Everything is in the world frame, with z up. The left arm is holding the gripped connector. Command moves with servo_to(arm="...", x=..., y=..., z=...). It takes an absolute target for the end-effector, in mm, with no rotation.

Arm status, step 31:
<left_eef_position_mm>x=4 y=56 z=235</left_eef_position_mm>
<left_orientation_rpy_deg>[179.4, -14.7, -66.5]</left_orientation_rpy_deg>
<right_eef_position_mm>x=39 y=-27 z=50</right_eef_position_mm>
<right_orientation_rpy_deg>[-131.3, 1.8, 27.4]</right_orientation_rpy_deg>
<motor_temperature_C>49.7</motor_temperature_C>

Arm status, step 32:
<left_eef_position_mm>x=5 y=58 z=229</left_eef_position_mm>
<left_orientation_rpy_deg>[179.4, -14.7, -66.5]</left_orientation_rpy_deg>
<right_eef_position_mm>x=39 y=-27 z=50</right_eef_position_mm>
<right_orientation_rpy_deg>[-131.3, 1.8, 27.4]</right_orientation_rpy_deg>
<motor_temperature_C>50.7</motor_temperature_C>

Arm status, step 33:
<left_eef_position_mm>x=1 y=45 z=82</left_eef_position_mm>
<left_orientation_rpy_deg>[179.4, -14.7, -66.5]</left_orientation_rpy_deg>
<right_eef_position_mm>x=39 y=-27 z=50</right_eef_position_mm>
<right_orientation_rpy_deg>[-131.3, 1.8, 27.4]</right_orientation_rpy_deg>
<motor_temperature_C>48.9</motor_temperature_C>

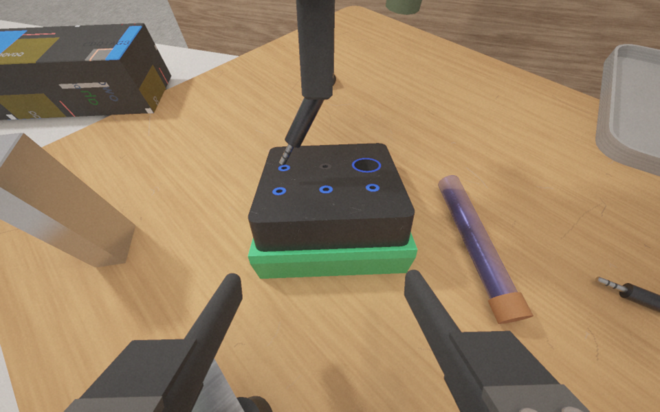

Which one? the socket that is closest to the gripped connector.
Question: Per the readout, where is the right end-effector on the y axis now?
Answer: -27 mm
